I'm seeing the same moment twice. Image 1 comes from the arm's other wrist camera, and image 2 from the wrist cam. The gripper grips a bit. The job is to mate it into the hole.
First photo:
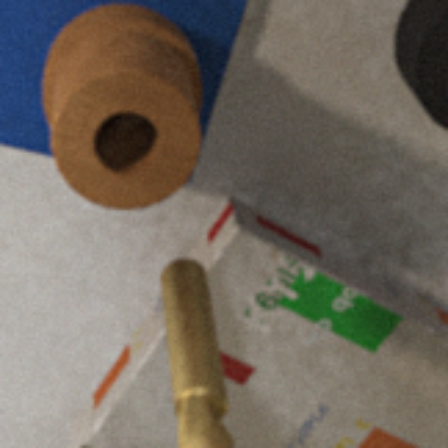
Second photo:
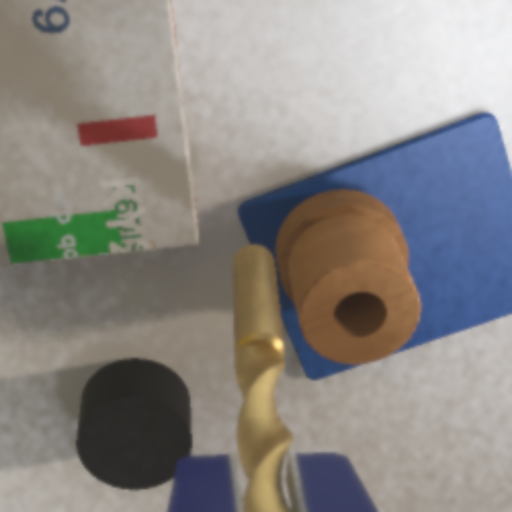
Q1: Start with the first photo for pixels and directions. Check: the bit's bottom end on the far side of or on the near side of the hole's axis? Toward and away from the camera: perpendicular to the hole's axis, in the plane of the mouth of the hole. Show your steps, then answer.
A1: The first photo: leading end at [183, 275], hole at [126, 143]
The second photo: leading end at [253, 262], hole at [360, 314]
Let g be the gap along the axis, d the offset away from the first photo's camera, and s the offset to the right in the first photo
s ≈ 6.8 mm
In the first photo it looks 23.6 mm out along the axis: 0.39 g + 0.92 d - 0.04 s = 23.6
In the second photo it looks -15.9 mm out along the axis: 0.54 g - 0.76 d + 0.35 s = -15.9
Solving: g = 1.7 mm, d = 25.2 mm
Answer: far side

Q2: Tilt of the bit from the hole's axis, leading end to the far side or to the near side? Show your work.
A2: If it were straight, the bit would be seen about 30° from end-on
It's seen about 34° from end-on
Its rear end leans 34 - 30 = 4° to the far side, so its leading end points to the near side
Answer: near side
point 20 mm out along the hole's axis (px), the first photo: [131, 195]
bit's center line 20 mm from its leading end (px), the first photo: [192, 344]
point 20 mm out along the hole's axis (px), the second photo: [377, 370]
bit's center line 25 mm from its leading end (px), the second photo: [257, 322]
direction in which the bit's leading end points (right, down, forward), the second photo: [0.03, -0.41, 0.91]
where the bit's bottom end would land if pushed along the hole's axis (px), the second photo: [252, 258]
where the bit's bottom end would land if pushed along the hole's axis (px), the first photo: [182, 270]

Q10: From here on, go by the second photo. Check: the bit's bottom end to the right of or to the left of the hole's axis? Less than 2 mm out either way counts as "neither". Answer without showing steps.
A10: left

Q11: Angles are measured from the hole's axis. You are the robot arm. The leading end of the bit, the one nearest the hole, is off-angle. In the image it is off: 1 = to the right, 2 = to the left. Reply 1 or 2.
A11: 1

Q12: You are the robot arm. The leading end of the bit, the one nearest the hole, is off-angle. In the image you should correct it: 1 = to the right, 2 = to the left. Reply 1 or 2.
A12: 2
